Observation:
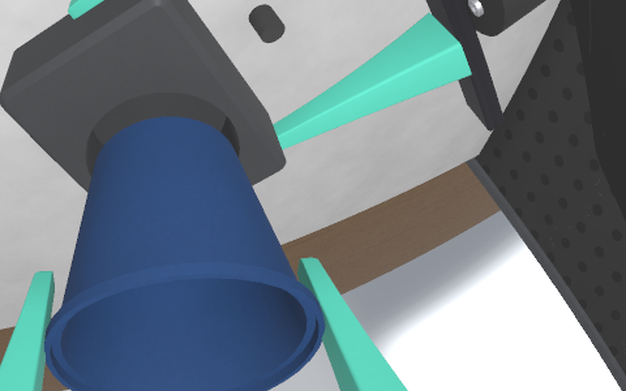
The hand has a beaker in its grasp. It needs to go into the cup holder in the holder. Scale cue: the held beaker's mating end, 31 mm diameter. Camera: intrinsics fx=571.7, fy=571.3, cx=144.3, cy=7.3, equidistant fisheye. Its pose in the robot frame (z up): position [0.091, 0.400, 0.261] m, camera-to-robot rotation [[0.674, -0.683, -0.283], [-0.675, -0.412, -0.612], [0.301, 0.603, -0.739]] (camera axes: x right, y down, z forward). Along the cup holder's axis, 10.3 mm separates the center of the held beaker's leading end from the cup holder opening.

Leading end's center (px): [166, 174]
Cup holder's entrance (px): [163, 156]
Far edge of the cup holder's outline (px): [168, 210]
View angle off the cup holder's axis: 40°
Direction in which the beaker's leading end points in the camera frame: [-0.04, -0.42, 0.91]
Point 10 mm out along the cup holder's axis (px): [166, 185]
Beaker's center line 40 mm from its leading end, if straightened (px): [182, 331]
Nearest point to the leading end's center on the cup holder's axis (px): [166, 186]
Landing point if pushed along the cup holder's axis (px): [163, 145]
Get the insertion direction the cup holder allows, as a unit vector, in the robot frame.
[0.00, -0.36, -0.93]
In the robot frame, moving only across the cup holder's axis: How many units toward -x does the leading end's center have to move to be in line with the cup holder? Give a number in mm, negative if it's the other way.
+2.5
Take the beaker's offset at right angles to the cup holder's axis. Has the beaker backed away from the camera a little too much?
No
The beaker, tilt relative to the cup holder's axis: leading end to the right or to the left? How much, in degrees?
0°
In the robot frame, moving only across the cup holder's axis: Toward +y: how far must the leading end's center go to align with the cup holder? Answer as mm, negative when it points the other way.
-2.2
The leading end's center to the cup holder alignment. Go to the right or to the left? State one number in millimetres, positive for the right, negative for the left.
-0.3
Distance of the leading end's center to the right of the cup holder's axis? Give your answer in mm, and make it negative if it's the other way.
+0.3
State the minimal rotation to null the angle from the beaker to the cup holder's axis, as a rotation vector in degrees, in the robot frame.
[0, 0, 0]
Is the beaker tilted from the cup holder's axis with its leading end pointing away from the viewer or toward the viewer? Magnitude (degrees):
0°
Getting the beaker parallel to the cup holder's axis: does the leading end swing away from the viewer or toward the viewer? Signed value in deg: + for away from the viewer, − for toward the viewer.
0
